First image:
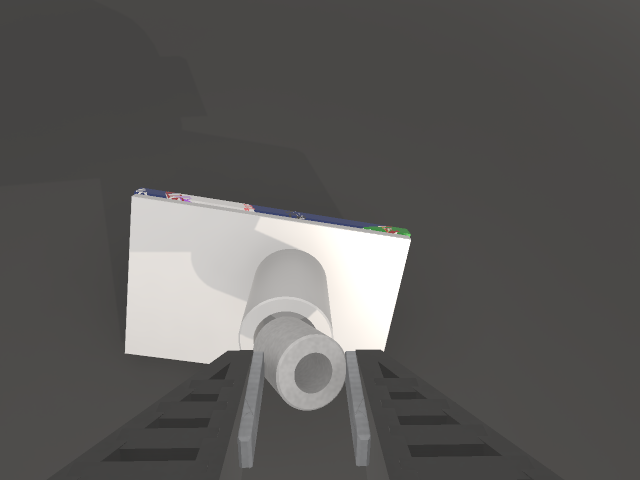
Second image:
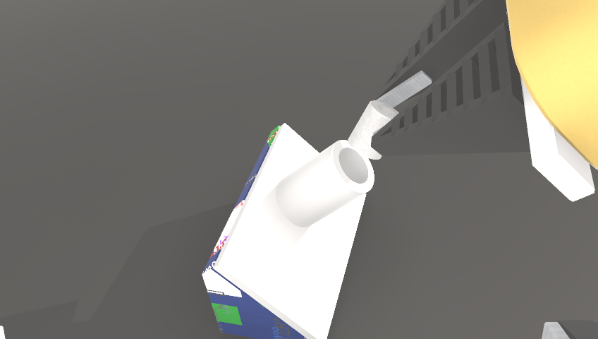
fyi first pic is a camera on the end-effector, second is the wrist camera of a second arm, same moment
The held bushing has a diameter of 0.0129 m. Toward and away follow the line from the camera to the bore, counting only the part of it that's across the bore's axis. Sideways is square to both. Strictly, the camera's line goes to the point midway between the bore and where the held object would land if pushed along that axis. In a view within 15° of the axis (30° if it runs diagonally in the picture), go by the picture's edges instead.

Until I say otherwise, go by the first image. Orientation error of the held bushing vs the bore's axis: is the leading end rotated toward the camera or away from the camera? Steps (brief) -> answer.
Leading end at (284, 348)
10 mm back along its center line: (302, 363)
If it were straight, that would be at (282, 378)
The difference has a component of 13.5 px toward the camera
At about 4.84 px/mm, that's 13.5 / 4.84 = 2.8 mm
Its rear end leans asin(2.8 / 10) = 16° that way, so its leading end points away from the camera
So: Away
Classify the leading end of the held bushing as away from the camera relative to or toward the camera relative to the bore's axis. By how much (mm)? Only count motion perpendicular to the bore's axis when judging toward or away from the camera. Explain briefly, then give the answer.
The first image: leading end at (284, 348), bore at (286, 340)
The second image: leading end at (364, 148), bore at (353, 165)
Let g be the gap along the axis, d the offset away from the first image's camera, and s the offset to the right in the first image
s ≈ -0.1 mm
In the first image it looks 1.5 mm out along the axis: 0.51 g + 0.86 d = 1.5
In the second image it looks 6.2 mm out along the axis: 0.82 g + 0.29 d + 0.5 s = 6.2
Solving: g = 8.9 mm, d = -3.5 mm
So: 3.5 mm toward
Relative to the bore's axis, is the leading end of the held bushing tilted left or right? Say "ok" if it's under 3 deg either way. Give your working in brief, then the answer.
Leading end at (284, 348)
10 mm back along its center line: (302, 363)
If it were straight, that would be at (282, 378)
The difference has a component of 18.4 px right
At about 5.61 px/mm, that's 18.4 / 5.61 = 3.3 mm
Its rear end leans asin(3.3 / 10) = 19° that way, so its leading end points left
So: Left
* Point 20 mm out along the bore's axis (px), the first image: (281, 399)
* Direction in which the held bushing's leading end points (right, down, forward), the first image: [-0.38, -0.04, 0.92]
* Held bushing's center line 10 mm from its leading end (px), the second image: (378, 124)
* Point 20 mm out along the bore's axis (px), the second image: (395, 138)
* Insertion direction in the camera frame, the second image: [-0.63, 0.44, 0.64]
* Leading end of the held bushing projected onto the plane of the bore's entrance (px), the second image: (346, 160)
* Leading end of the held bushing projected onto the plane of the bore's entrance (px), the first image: (286, 326)
